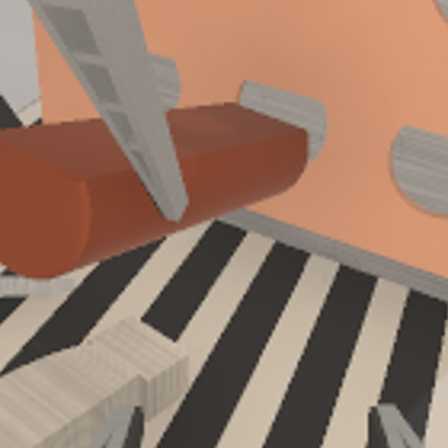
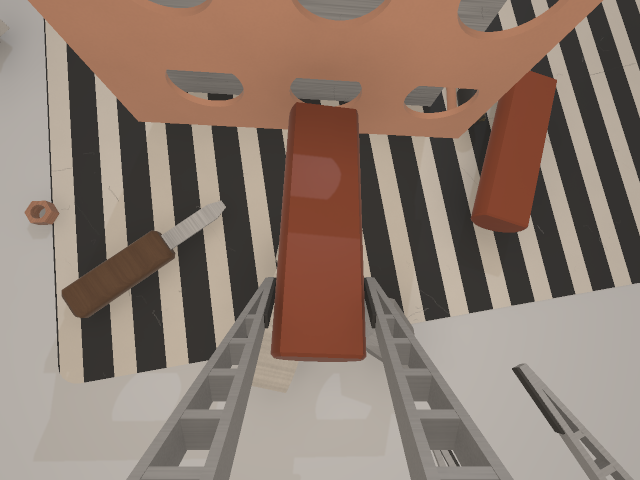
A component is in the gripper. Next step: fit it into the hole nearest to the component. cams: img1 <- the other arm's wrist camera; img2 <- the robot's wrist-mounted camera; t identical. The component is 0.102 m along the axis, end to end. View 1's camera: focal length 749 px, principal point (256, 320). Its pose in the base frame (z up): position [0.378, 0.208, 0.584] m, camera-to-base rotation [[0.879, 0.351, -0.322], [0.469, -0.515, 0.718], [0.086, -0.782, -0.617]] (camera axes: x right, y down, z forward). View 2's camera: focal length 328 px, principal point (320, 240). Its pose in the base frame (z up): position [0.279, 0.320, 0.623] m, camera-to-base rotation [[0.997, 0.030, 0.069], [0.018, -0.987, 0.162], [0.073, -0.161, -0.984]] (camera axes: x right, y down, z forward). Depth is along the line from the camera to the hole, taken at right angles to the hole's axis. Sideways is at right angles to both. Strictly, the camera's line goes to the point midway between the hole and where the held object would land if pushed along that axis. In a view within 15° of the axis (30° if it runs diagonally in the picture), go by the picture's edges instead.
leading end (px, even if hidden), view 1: (263, 144)
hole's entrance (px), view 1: (279, 119)
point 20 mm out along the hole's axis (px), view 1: (248, 141)
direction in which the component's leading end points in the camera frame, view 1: [0.45, -0.30, 0.84]
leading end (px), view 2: (323, 118)
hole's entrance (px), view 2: (325, 93)
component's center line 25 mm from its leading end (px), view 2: (322, 164)
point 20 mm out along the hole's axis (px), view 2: (325, 135)
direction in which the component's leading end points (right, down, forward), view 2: [0.02, -0.92, 0.40]
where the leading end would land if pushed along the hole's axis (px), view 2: (324, 99)
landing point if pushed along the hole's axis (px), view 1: (277, 134)
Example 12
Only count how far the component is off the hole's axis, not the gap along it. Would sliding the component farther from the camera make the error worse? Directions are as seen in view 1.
Yes
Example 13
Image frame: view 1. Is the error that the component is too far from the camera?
Yes
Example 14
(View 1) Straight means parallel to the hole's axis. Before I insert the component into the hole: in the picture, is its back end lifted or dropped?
Lifted
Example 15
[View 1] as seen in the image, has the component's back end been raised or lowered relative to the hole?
it's been raised.
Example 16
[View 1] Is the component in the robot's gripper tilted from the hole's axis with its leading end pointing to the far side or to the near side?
far side
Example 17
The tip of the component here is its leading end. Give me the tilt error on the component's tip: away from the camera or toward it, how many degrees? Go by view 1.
Away from the camera, 10°
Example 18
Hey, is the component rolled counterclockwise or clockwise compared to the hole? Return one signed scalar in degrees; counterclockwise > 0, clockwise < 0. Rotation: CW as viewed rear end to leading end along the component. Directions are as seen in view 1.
-3
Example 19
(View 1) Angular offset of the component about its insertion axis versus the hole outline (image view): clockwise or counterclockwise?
clockwise
